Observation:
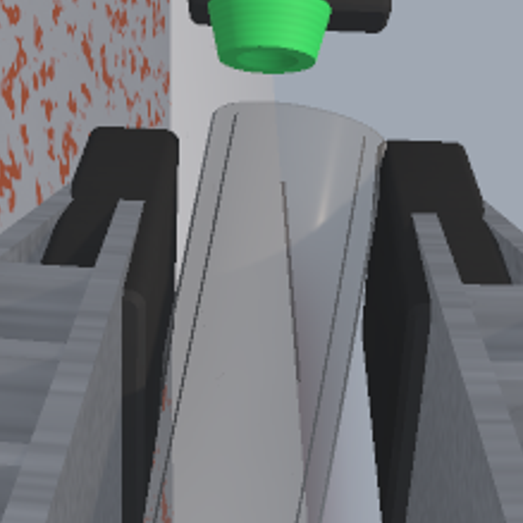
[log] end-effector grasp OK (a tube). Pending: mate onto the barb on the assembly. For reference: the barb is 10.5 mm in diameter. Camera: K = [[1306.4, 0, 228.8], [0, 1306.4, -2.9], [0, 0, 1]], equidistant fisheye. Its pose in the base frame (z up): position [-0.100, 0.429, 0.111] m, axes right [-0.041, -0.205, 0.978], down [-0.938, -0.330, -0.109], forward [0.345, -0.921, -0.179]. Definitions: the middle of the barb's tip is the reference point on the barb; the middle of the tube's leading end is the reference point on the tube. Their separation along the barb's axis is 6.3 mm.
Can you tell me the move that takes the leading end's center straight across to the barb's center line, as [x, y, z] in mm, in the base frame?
[0.3, -1.3, -3.2]
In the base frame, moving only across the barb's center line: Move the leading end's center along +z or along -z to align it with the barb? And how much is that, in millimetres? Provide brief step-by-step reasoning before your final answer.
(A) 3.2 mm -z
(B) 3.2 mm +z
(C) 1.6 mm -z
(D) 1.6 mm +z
Move right ≈ -2.9 mm, along [-0.09, -0.18, 0.98]
Move to the far side ≈ 1.9 mm, along [0.02, -0.98, -0.18]
z: -2.9 × 0.98 + 1.9 × -0.18 = -3.2 mm
So: A
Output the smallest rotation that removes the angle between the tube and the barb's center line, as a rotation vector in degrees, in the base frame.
[0, 7, 4]
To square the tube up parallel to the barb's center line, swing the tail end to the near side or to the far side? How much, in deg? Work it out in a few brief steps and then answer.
If it were straight, the tube would be seen about 77° from end-on
It's seen about 74° from end-on
Its tail end leans 77 - 74 = 3° to the near side, so its leading end points to the far side
So: far side, 3°
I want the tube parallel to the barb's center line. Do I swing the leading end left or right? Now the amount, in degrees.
left, 8°
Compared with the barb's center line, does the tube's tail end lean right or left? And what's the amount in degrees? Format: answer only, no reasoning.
left, 8°
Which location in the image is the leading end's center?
(299, 129)
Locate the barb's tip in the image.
(267, 60)
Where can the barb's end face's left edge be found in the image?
(218, 58)
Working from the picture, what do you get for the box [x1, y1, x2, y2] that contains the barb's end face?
[218, 45, 315, 73]
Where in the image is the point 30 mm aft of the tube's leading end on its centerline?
(230, 497)
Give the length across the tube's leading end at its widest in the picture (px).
177 px
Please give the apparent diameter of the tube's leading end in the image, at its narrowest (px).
48 px
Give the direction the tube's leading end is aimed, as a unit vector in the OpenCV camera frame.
[0.19, -0.92, 0.36]
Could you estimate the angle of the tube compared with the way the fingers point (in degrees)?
54°
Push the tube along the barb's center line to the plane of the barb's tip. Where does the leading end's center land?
(302, 55)
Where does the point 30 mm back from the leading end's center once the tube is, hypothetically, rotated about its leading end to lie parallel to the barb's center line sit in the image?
(283, 503)
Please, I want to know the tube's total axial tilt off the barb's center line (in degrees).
8°
